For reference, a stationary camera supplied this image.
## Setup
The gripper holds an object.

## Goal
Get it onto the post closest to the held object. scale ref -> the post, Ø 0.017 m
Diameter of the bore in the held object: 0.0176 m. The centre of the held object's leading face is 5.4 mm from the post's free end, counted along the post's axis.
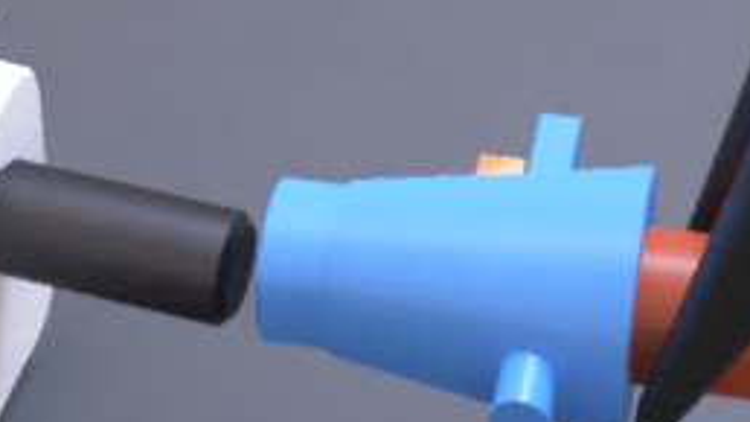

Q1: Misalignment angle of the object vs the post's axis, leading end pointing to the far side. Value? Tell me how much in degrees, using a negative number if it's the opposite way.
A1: -1

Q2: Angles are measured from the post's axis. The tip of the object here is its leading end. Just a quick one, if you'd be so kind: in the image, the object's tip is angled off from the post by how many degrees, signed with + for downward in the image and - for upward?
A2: +6°

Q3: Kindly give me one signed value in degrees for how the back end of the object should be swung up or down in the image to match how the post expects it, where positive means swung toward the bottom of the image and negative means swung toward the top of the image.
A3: +6°

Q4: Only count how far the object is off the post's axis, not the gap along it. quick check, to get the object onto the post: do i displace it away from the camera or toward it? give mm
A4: away from the camera, 6 mm

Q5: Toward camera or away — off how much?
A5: 6 mm toward the camera.
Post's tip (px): (241, 271)
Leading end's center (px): (273, 259)
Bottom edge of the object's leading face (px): (263, 341)
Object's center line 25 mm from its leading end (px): (449, 281)
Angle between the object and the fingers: 73°
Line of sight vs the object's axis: 79°
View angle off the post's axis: 77°
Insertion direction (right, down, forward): [-0.96, -0.22, 0.19]
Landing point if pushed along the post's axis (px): (237, 250)
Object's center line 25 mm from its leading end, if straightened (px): (445, 300)
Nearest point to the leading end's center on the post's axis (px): (277, 280)
